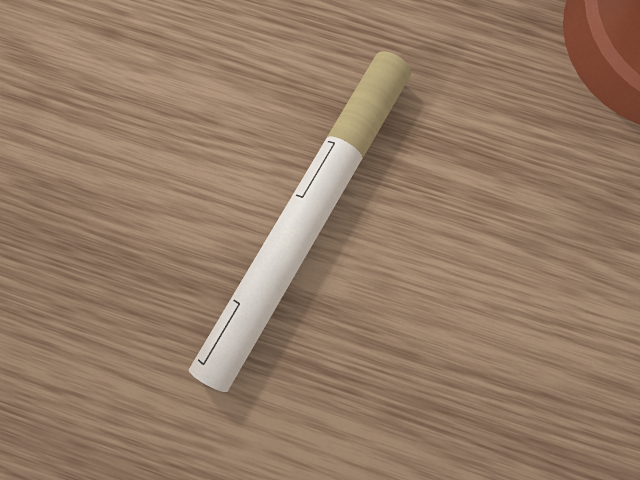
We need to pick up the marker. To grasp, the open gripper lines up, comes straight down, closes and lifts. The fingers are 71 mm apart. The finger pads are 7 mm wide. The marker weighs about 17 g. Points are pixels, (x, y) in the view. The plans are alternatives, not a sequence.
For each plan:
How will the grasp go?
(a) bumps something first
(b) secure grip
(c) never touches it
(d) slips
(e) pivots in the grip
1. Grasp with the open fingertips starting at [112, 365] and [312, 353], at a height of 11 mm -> d
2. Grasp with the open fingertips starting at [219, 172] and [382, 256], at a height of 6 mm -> b
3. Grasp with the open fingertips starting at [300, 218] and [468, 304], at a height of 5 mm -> a
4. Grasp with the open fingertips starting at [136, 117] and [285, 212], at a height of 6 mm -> a
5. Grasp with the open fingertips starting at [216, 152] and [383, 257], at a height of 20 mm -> c
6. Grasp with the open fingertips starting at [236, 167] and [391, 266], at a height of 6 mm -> b
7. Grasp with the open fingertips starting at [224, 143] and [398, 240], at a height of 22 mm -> c
